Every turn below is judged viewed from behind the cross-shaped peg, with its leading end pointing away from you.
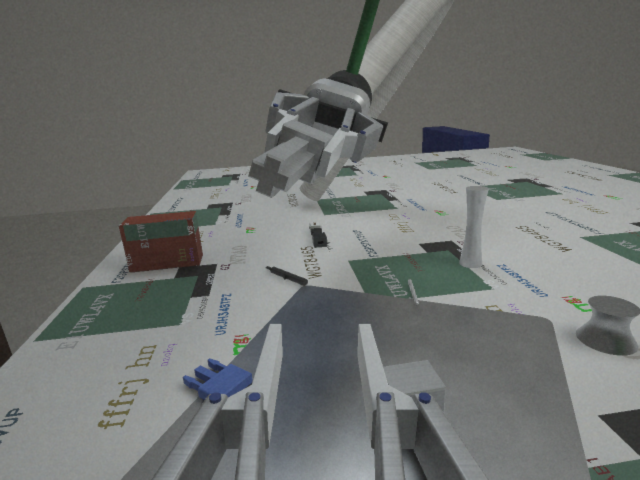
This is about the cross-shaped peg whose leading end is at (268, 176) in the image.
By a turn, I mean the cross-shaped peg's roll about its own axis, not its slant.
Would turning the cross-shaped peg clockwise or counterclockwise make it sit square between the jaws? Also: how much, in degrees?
5 degrees clockwise
